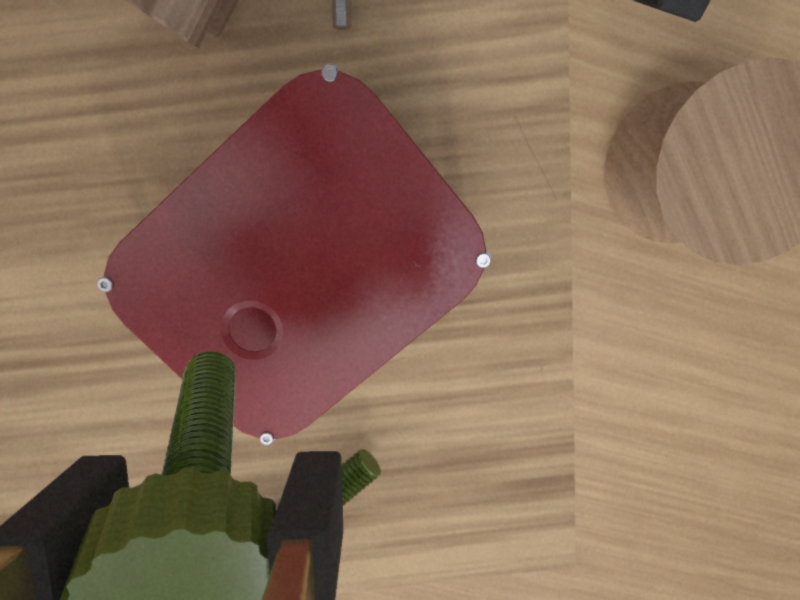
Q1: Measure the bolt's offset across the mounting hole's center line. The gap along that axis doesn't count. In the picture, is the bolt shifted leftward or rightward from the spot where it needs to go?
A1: It's shifted leftward.
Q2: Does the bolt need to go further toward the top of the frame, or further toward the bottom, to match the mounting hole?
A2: Further toward the top
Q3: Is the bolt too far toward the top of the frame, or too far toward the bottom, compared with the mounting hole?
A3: Too far toward the bottom
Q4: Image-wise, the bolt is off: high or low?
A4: Low
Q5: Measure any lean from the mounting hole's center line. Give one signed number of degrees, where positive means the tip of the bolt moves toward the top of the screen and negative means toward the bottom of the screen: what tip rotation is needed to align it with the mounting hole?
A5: -8.1
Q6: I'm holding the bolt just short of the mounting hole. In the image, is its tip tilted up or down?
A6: Up
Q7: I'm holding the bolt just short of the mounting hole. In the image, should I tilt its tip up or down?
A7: Down
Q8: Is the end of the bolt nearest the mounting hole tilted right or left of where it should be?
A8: left
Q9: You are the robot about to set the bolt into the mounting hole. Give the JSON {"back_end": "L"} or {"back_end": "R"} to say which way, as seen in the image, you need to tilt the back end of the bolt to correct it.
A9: {"back_end": "L"}
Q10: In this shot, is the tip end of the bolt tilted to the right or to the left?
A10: It's tilted to the left.
